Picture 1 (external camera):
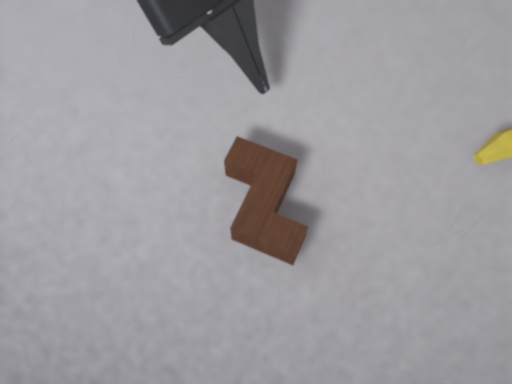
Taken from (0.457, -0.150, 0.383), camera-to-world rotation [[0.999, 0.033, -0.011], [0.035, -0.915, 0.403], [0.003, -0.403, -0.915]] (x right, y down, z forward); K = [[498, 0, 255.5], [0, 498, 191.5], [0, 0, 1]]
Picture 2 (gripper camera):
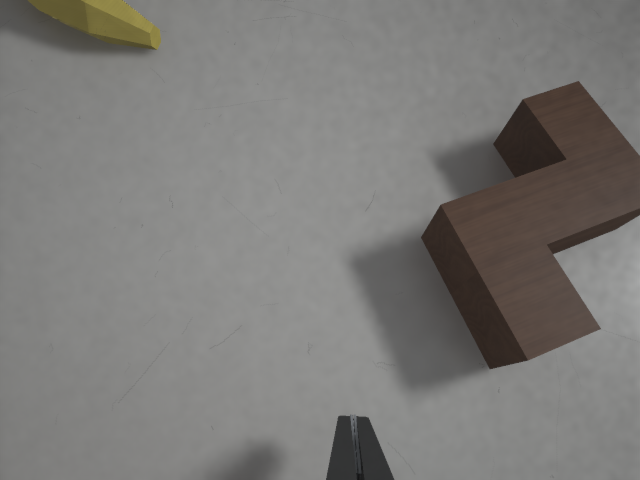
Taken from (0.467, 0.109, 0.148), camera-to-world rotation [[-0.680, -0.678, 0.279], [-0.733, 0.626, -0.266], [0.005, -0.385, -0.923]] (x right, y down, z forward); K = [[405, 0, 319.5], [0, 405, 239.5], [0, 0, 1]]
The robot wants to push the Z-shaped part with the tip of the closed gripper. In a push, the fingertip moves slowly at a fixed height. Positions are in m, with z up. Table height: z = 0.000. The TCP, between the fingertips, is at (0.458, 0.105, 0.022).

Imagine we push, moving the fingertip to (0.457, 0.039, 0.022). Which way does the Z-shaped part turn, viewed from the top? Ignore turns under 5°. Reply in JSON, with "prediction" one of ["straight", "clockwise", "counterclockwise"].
{"prediction": "straight"}

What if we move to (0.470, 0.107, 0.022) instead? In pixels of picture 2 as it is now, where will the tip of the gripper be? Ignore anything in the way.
(317, 394)
